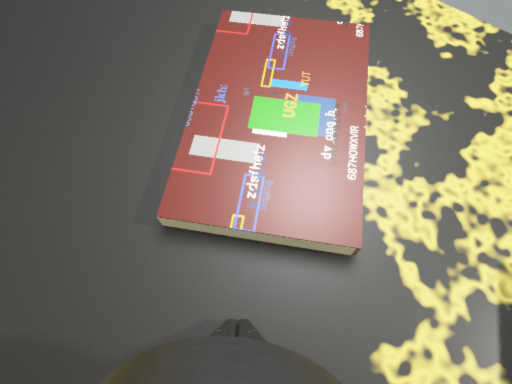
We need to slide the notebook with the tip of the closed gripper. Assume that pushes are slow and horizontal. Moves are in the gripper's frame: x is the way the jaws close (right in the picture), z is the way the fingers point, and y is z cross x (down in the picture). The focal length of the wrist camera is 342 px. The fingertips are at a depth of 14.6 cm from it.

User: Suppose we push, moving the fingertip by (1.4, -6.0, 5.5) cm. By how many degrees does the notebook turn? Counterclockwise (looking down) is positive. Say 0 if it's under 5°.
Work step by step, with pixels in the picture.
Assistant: The push goes from (237, 324) to (269, 160).
In the picture, it goes mostly up.
The center of mass is at (278, 113).
The push's line passes through the center of mass.
Pushing up, through the center of mass, slides it with almost no turn.
Answer: 0

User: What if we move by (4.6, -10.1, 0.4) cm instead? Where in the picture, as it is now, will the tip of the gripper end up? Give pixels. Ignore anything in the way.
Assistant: (363, 72)

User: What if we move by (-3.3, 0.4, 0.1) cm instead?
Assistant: (161, 330)

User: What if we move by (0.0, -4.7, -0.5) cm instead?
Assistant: (234, 225)

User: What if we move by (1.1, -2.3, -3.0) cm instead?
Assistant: (265, 325)
